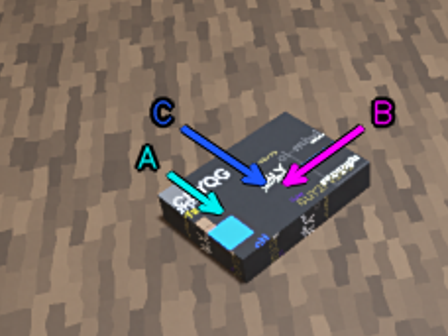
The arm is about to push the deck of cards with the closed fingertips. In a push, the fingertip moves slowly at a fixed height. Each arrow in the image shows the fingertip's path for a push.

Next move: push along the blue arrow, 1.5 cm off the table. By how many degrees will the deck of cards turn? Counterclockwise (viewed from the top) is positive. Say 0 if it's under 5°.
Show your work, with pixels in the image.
The push goes from (184, 129) to (262, 181).
In the image, it goes mostly right.
The center of mass is at (267, 190). Projected to the push's height, it's at (266, 184).
The push's line passes through the center of mass.
Pushing right, through the center of mass, slides it with almost no turn.
Answer: 0
